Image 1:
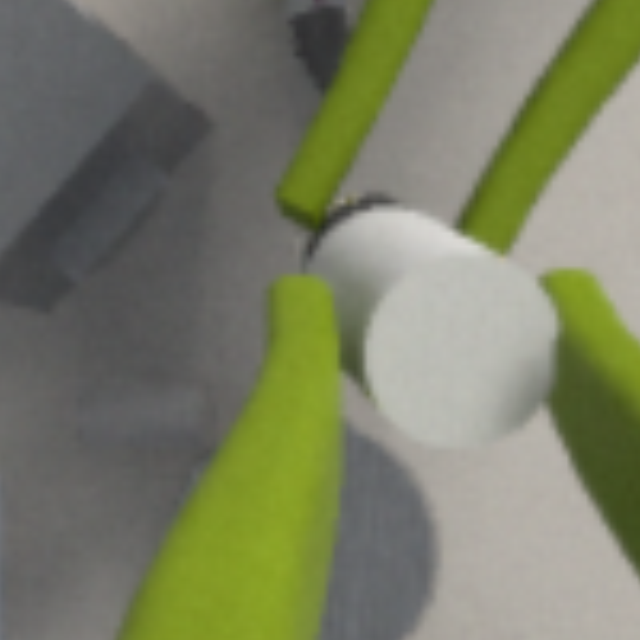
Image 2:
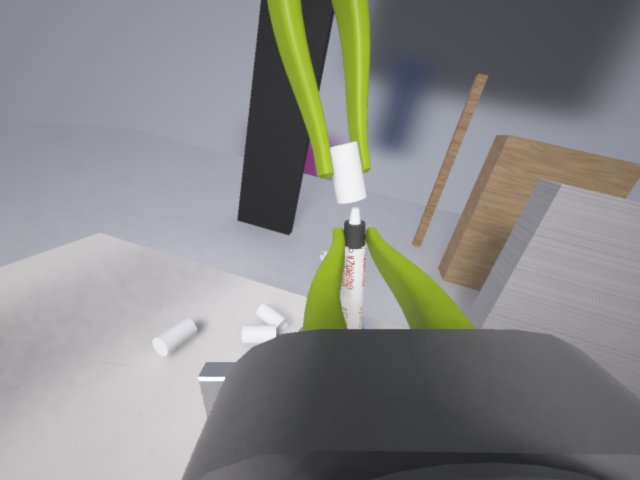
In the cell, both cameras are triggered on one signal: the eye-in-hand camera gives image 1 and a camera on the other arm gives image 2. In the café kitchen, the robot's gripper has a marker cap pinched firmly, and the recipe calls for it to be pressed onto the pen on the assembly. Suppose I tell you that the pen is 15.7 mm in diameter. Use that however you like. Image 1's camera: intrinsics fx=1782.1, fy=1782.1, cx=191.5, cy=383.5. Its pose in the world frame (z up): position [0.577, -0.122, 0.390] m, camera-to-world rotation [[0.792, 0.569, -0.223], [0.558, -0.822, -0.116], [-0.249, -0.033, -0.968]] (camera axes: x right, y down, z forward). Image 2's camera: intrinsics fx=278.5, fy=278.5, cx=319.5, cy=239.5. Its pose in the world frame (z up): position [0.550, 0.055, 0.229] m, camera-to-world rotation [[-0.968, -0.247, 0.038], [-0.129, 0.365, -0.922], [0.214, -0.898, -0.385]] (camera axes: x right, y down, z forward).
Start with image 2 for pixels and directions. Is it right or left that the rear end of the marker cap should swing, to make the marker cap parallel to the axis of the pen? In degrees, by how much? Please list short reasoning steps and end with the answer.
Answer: Leading end at (351,199)
30 mm back along its center line: (342,152)
If it were straight, that would be at (353,151)
The difference has a component of 10.5 px left
At about 1.64 px/mm, that's 10.5 / 1.64 = 6.4 mm
Its rear end leans asin(6.4 / 30) = 12° that way, so its leading end points right
So: right, 12°

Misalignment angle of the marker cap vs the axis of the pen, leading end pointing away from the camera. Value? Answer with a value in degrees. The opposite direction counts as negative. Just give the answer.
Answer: -3

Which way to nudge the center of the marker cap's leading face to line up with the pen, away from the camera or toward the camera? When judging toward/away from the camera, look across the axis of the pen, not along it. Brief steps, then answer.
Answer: Leading end at (351,199), pen at (355,208)
Gap along the axis ≈ 4.9 mm
Pushed straight on, it lands at (351,206)
Its miss has a component of 1.5 px away from the camera
Scale that way ≈ 0.47 px/mm
Offset = 1.5 / 0.47 = 3.2 mm
So: toward

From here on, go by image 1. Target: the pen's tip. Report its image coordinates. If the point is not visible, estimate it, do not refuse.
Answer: (380,256)

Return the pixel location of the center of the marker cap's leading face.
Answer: (385,291)

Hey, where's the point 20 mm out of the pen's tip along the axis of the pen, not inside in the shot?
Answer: (393,253)

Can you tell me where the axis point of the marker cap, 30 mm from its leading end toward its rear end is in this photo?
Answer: (452,343)

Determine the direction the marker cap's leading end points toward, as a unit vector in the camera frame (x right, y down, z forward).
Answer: [-0.11, -0.22, 0.97]

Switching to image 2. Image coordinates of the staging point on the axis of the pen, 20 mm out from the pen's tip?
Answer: (356,177)

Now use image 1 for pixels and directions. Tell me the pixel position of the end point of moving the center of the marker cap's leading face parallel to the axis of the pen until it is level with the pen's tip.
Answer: (382,291)
